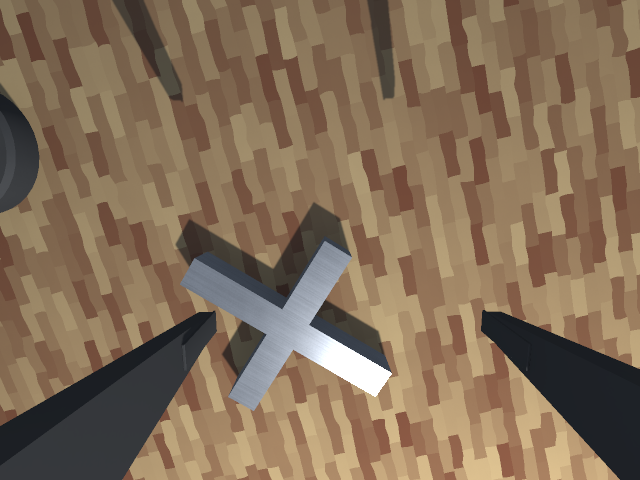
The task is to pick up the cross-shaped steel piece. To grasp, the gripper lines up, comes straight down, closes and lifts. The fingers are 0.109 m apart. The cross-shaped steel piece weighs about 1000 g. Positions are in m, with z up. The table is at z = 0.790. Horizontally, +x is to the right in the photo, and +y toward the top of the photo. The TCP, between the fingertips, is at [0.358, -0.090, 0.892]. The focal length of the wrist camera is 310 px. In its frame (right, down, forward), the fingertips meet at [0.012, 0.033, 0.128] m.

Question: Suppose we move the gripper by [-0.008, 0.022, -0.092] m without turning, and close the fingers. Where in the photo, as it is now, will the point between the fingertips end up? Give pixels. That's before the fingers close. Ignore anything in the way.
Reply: [327, 236]

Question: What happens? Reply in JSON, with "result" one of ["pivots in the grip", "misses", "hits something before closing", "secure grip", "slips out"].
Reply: {"result": "slips out"}
